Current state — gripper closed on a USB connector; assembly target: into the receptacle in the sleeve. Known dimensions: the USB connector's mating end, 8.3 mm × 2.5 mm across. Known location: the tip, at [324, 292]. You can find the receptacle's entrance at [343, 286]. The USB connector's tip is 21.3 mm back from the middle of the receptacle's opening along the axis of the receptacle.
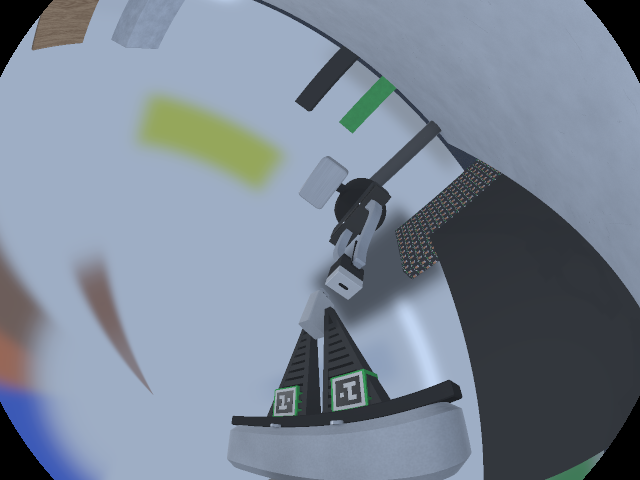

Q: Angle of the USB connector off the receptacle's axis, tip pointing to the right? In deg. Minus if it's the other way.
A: 0
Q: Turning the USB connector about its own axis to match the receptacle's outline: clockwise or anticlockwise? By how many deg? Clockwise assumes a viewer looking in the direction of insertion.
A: Can't tell exactly from this view: somewhere between 7° clockwise and 21° anticlockwise. I'd look again from closer, or from another side.
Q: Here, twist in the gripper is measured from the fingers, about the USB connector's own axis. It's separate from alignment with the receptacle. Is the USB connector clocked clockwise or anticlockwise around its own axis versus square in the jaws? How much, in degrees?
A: Can't tell exactly from this view: somewhere between 10° clockwise and 18° anticlockwise. I'd look again from closer, or from another side.
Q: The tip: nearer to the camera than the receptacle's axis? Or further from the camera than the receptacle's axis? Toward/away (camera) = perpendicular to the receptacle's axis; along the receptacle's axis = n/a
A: Nearer
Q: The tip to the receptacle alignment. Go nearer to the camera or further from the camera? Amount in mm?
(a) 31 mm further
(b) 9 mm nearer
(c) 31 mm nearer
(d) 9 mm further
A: d
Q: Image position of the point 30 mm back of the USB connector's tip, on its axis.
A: [313, 327]
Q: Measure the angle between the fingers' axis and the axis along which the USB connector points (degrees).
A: 16°
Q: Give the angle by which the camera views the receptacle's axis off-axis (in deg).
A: 40°
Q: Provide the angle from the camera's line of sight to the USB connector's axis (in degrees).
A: 43°
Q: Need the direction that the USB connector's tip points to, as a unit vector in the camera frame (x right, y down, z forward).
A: [0.23, -0.46, 0.86]
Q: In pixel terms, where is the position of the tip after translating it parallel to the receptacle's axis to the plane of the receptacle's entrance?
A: [330, 273]
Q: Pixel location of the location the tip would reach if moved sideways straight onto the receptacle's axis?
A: [338, 306]
